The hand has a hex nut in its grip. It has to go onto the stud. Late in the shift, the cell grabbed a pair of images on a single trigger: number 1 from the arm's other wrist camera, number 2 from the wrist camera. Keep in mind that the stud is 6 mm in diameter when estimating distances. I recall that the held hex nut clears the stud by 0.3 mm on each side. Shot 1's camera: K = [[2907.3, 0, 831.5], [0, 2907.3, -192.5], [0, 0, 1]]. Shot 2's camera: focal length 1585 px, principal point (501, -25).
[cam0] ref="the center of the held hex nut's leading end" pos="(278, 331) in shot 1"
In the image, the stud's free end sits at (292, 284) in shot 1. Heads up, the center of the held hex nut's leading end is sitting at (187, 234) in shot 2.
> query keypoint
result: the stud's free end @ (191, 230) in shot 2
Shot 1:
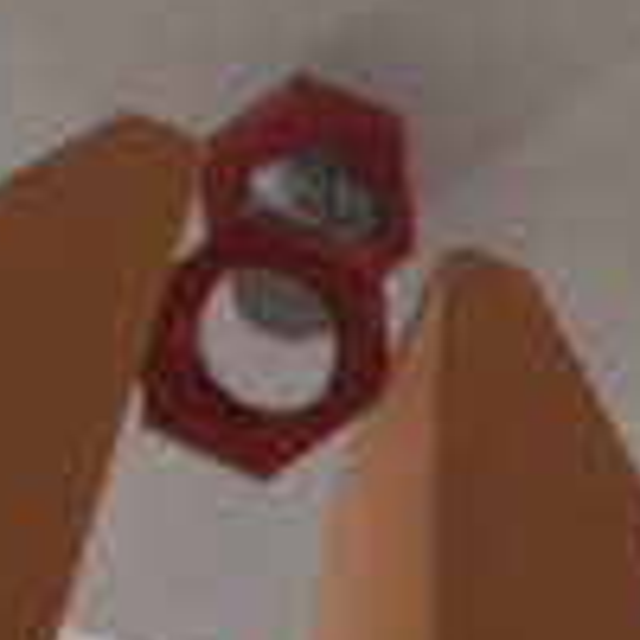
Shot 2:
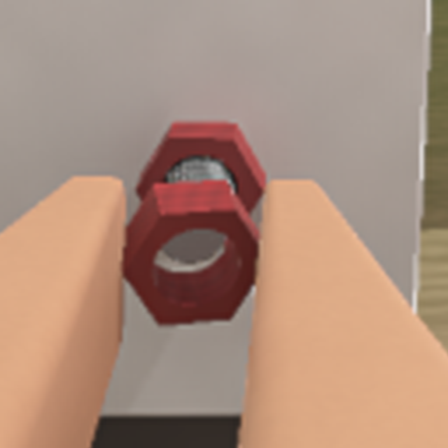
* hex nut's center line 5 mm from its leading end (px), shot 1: (253, 349)
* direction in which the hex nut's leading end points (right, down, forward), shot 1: [0.02, 0.03, 1.00]
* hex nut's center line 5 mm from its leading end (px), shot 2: (196, 267)
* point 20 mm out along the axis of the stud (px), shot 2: (168, 334)
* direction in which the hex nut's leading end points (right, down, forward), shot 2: [-0.31, -0.35, 0.88]
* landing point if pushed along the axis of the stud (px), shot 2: (191, 219)
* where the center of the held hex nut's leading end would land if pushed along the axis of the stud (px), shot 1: (283, 302)

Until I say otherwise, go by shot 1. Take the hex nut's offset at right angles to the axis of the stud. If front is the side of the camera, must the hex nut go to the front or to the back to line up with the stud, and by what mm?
To the front, 0.9 mm.

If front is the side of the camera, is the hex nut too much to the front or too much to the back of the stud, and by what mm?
Too much to the back, 0.9 mm.

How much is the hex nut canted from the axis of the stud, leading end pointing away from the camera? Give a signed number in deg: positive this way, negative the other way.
+11.7

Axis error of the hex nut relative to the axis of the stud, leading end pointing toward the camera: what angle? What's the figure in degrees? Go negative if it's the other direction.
-11.7

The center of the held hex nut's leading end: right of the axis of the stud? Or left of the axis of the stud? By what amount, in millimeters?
0.2 mm left

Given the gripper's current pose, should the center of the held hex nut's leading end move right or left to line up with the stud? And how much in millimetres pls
0.2 mm right

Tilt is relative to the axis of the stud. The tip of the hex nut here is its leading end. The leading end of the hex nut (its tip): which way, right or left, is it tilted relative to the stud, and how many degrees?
Right, 10.0°

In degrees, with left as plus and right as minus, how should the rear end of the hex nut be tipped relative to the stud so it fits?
-10.0°
